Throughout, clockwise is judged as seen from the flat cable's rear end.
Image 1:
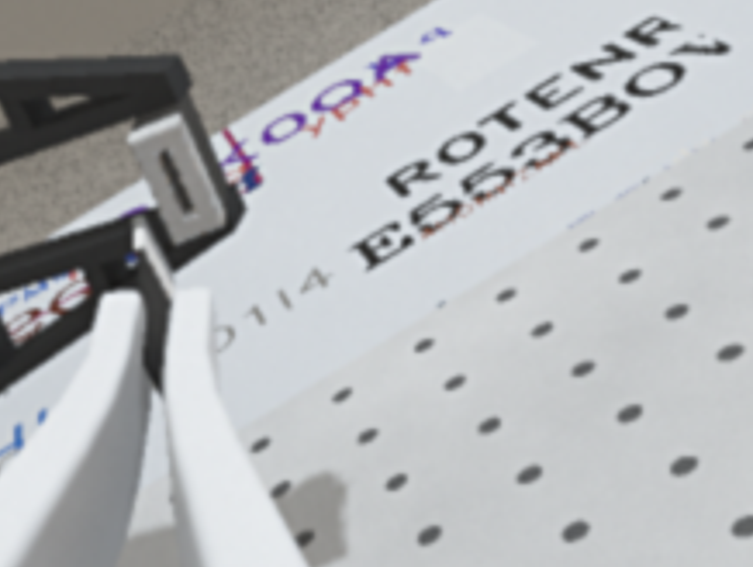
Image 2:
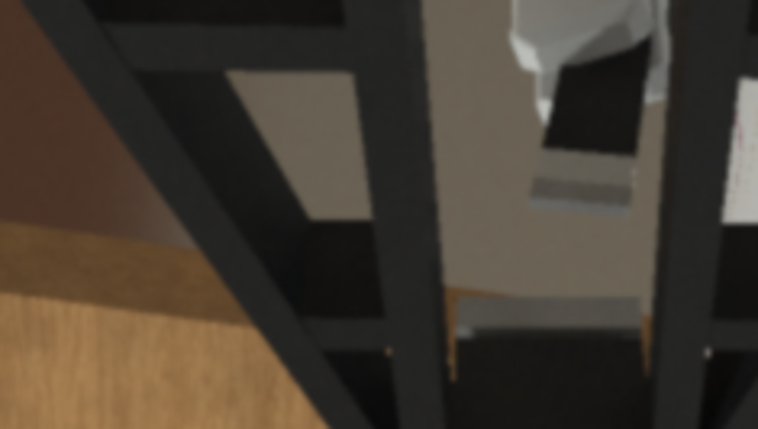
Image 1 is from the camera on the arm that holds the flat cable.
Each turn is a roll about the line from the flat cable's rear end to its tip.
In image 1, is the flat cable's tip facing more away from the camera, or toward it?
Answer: away
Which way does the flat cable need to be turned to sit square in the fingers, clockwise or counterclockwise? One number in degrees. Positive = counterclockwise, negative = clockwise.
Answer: -21
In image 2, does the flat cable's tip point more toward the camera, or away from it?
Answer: toward
